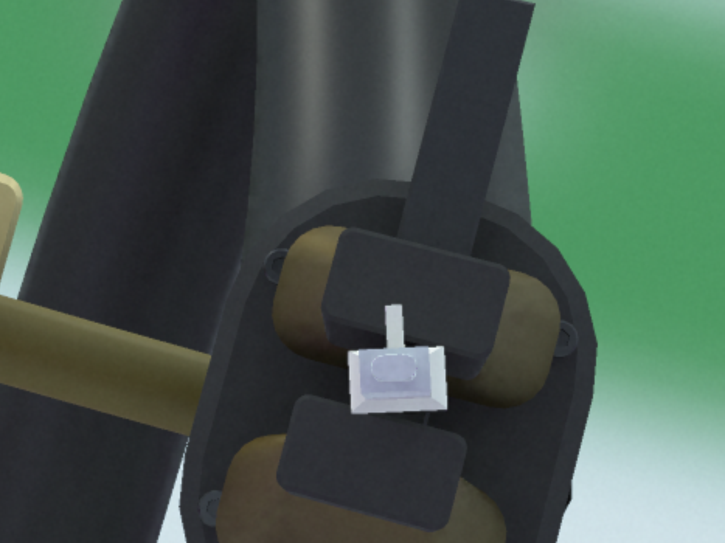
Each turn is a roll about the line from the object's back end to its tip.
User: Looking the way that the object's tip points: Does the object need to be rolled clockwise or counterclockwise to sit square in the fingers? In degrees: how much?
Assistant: 18 degrees counterclockwise
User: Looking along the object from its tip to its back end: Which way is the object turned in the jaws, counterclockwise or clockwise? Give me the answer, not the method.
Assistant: counterclockwise
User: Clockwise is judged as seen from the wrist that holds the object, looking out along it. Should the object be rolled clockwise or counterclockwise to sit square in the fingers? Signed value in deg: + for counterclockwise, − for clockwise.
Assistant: 18
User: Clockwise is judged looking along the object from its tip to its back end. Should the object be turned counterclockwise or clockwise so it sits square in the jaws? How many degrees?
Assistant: 18 degrees clockwise
